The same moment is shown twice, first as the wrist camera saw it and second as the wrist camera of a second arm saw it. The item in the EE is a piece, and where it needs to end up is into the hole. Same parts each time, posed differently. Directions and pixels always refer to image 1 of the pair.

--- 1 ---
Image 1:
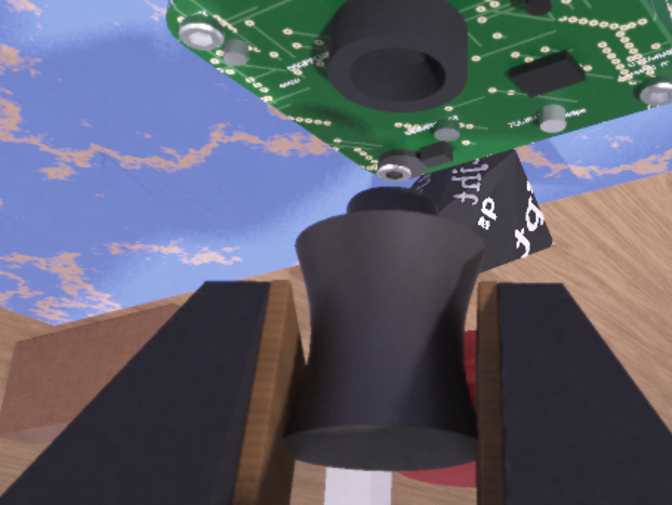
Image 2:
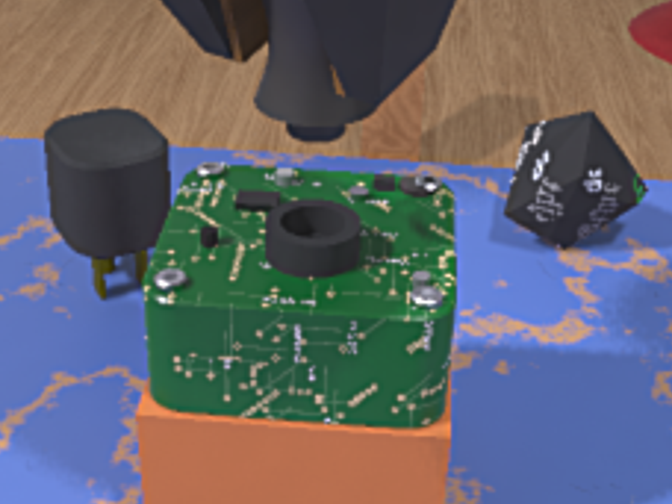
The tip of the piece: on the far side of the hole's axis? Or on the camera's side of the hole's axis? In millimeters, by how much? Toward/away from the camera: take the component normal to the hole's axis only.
0.0 mm
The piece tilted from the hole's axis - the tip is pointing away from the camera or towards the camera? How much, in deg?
0.0°
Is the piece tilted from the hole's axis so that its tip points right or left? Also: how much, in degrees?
0.0°
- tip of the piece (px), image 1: (392,206)
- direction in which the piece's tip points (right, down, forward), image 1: [0.00, -0.88, 0.47]

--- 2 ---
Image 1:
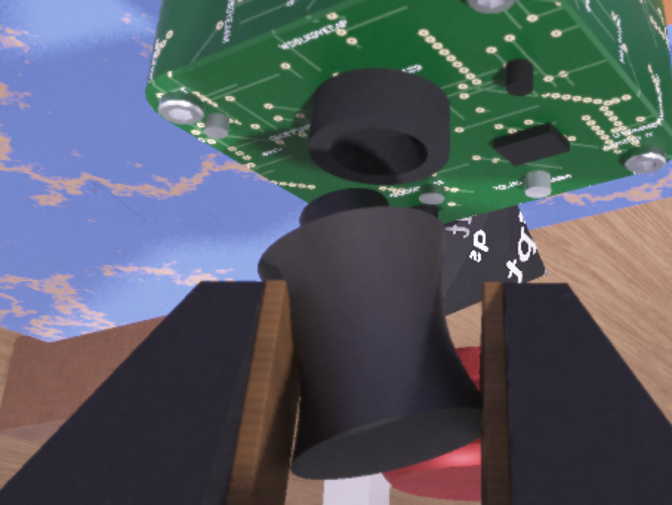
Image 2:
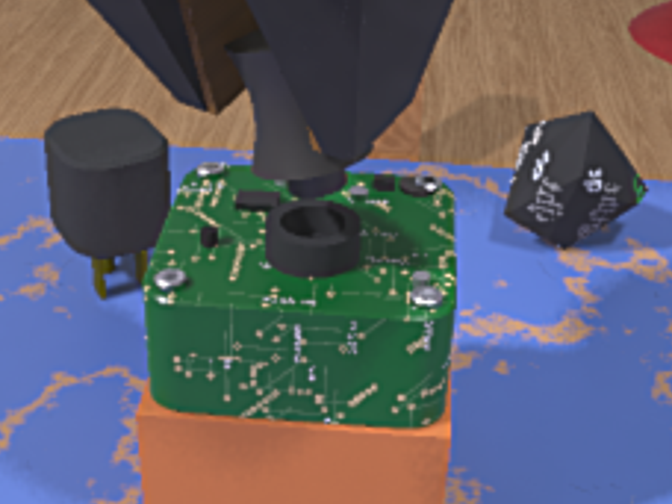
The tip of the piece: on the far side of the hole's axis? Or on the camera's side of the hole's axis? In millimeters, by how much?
3.1 mm to the camera's side
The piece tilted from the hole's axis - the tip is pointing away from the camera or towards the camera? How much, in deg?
2.8° away
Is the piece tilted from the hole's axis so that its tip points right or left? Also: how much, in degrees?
14.2° left
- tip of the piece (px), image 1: (343,210)
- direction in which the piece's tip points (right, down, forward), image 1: [-0.25, -0.85, 0.46]
